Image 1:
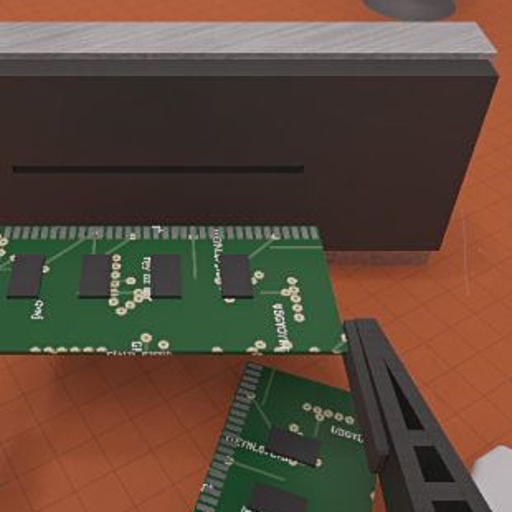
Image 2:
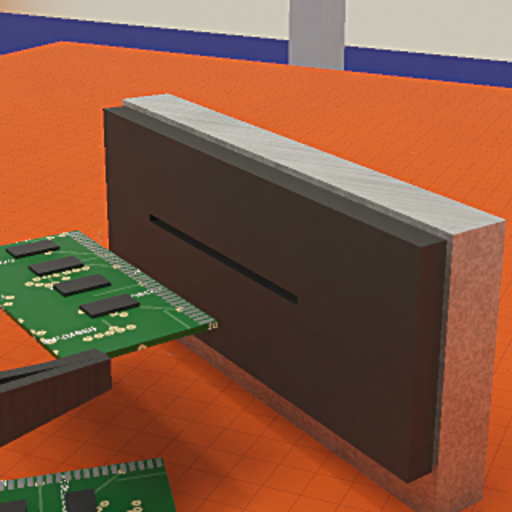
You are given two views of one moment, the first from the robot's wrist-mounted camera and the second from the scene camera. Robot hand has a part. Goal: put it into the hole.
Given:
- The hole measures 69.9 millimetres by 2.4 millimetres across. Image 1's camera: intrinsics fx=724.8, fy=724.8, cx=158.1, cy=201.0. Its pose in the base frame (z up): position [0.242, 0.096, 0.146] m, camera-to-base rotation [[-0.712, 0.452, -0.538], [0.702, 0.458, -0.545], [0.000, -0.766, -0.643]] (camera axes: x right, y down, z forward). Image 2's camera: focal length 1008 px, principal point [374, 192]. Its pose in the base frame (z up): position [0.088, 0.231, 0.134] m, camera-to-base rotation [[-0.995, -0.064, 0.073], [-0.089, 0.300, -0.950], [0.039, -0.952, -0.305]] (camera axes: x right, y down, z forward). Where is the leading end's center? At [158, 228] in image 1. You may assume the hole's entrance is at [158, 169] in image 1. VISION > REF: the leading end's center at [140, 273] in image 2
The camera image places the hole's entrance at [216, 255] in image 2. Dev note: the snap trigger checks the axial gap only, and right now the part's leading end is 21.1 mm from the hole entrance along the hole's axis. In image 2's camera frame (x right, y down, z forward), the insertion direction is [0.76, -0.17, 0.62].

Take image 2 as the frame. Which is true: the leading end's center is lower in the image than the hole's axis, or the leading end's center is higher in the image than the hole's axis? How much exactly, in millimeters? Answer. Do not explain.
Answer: 0 mm
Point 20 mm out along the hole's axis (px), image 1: [158, 225]
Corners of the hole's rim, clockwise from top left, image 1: [14, 165], [301, 165], [300, 173], [16, 173]
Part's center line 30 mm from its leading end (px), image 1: [158, 336]
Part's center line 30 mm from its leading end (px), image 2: [18, 303]
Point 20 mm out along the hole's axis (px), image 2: [144, 272]
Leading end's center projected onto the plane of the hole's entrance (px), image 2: [216, 255]
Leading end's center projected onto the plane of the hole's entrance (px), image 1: [158, 169]
